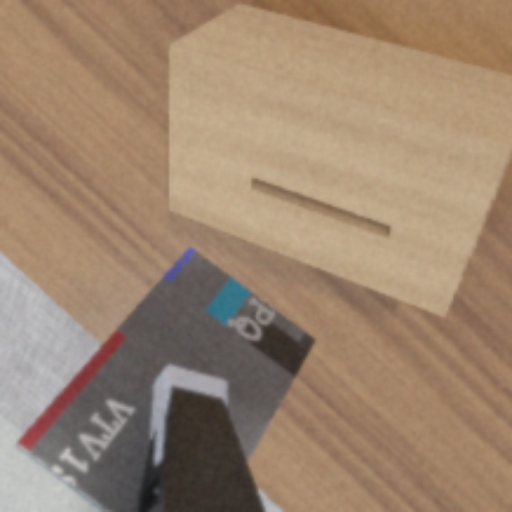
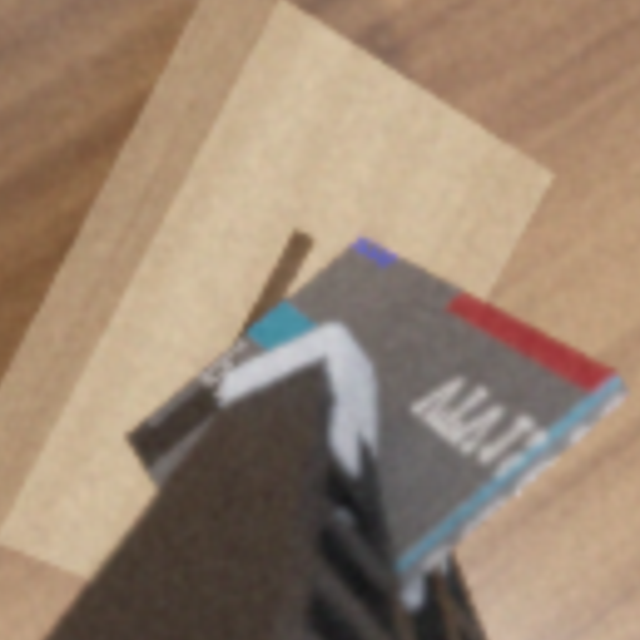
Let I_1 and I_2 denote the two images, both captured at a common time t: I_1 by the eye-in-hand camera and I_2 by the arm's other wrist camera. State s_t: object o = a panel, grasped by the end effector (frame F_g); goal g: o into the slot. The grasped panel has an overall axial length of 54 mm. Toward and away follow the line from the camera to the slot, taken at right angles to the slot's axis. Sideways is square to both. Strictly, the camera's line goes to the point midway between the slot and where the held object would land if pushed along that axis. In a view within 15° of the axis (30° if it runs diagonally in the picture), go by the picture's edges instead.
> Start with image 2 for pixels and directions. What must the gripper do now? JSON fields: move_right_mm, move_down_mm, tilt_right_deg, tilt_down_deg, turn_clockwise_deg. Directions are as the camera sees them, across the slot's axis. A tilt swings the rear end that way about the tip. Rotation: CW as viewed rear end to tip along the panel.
{"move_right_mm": 6.6, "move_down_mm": 8.0, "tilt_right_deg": 2, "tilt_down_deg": -1, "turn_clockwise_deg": -22}
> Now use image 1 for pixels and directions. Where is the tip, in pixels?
(251, 295)
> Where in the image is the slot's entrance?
(318, 206)
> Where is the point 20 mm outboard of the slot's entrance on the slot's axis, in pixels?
(279, 254)
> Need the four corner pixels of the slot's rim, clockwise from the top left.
(251, 176), (391, 226), (388, 238), (250, 188)
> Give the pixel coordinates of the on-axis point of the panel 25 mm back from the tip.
(192, 377)
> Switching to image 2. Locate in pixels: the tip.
(249, 342)
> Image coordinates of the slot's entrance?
(241, 353)
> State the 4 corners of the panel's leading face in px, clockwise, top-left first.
(123, 435), (360, 234), (372, 251), (136, 450)
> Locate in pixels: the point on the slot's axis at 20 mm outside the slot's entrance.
(295, 396)
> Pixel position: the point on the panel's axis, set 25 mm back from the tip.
(323, 411)
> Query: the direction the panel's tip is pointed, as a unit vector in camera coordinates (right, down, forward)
[-0.33, -0.30, 0.89]
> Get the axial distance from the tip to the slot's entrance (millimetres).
24.3 mm
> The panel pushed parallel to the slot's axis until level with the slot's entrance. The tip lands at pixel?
(187, 295)
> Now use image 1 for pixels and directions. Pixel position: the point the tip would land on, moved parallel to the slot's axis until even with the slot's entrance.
(298, 236)
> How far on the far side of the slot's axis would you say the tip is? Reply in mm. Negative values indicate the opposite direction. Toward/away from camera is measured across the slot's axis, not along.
10.3
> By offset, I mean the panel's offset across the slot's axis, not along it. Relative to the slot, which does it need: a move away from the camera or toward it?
toward
